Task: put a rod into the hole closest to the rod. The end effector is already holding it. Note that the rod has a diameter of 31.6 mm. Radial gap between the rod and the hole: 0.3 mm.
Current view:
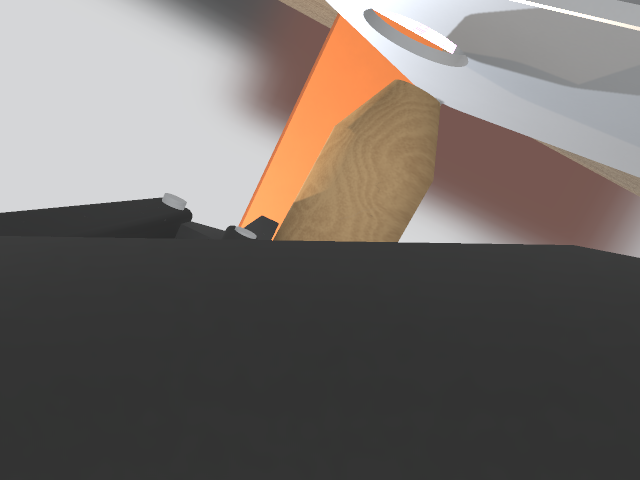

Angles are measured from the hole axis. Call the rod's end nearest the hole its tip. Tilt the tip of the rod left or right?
Left

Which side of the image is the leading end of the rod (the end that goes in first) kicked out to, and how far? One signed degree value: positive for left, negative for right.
-3°

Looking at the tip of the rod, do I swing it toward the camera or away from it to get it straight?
Toward

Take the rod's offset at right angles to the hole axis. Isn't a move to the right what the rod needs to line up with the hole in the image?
No

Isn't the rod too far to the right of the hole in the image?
Yes

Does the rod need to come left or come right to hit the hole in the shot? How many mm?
Left, 7 mm

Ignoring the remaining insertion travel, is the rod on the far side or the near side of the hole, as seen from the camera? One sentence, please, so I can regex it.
It is on the near side.

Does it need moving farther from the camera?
Yes.
